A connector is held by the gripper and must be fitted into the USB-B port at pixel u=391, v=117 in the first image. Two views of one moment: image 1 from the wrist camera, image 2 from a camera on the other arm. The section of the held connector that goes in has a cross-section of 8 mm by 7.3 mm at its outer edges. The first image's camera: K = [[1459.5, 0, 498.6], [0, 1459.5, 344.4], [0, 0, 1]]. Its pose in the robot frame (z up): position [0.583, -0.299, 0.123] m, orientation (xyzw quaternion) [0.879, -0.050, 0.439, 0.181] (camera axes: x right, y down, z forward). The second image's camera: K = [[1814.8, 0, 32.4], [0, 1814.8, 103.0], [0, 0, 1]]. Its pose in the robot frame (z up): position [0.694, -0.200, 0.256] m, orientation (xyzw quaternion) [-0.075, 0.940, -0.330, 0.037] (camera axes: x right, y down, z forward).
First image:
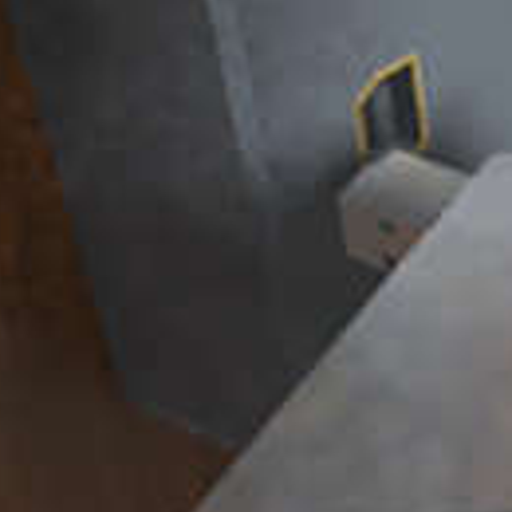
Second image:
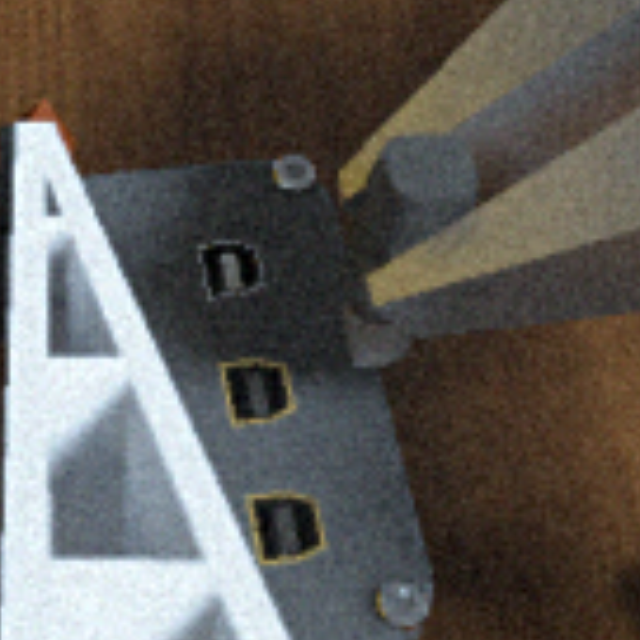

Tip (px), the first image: (371, 207)
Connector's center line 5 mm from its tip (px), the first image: (413, 224)
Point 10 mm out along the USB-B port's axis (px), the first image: (471, 138)
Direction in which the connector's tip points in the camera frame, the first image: [-0.75, -0.33, 0.57]
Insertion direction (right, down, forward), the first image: [-0.79, -0.28, 0.55]
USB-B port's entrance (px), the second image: (258, 390)
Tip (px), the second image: (374, 340)
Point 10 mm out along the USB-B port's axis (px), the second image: (263, 354)
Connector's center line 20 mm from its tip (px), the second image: (402, 253)
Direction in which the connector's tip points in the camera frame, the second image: [-0.04, 0.66, 0.75]
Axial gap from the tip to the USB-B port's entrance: 1.09 cm
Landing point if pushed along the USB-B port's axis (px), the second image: (364, 381)
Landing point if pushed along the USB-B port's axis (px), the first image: (281, 180)

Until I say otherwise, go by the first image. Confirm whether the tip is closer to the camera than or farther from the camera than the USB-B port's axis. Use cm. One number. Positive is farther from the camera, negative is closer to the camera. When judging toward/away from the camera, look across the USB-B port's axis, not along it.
-1.26

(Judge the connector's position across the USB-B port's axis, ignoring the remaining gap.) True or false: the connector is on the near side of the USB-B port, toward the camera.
True

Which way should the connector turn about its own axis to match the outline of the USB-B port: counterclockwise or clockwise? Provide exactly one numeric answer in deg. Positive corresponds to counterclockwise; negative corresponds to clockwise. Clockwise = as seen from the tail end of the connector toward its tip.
0
